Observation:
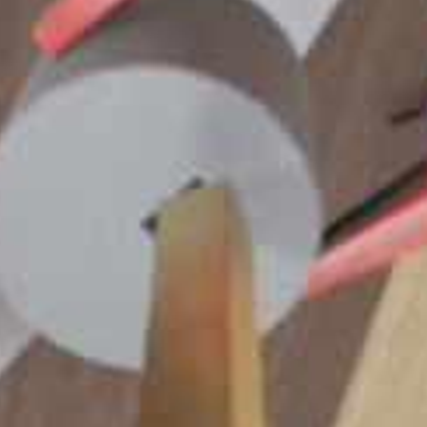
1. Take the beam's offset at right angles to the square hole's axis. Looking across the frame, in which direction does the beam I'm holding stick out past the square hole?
To the right.
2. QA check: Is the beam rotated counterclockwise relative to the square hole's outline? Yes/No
No
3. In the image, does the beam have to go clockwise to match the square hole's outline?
No.
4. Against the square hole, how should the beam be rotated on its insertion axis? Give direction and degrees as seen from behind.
Anticlockwise 23°
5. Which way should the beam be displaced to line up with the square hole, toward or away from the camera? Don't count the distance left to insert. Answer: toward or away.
away
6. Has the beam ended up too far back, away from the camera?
No
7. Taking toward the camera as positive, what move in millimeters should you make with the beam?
-5.8 mm
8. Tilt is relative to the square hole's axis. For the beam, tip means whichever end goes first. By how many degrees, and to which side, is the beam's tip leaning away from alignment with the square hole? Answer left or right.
2 degrees, left
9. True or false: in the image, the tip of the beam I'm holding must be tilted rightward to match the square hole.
True
